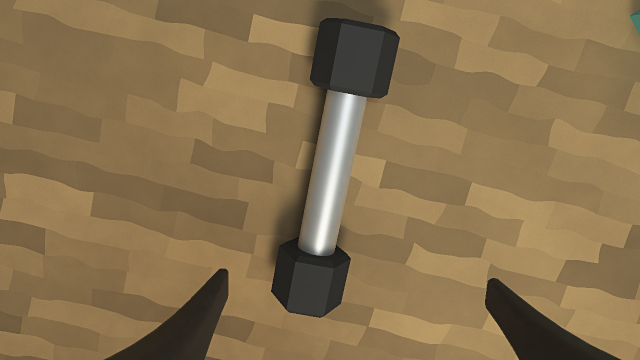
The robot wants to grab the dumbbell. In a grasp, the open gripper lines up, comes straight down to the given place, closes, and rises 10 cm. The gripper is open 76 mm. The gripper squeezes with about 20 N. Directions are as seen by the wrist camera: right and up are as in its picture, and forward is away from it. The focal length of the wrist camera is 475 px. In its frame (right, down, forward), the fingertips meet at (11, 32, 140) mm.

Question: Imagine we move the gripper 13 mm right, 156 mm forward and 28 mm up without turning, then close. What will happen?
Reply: It's held firmly, and lifts cleanly.

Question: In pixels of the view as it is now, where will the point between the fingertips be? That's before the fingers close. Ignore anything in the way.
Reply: (358, 185)

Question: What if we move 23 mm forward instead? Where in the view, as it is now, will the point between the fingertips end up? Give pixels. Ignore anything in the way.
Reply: (352, 272)

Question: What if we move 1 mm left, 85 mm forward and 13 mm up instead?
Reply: (340, 219)
